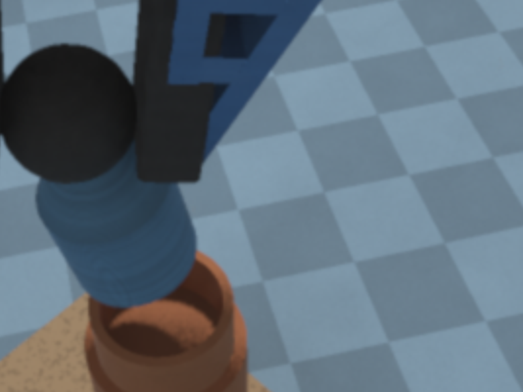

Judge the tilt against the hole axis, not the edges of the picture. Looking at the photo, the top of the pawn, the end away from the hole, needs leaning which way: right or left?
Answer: right
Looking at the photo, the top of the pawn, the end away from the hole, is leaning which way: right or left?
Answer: left
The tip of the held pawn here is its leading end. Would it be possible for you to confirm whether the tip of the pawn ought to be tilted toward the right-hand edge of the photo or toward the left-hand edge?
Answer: It ought to be tilted toward the left-hand edge.
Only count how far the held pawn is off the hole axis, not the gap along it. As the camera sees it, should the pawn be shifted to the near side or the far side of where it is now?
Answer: the near side
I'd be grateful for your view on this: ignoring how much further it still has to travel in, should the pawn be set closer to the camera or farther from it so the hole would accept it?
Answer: closer
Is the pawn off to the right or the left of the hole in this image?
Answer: The left
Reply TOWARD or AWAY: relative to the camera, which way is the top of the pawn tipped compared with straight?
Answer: TOWARD
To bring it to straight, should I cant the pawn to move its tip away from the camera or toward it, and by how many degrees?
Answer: Tip toward the camera, 3°
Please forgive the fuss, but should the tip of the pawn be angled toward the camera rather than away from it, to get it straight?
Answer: Yes
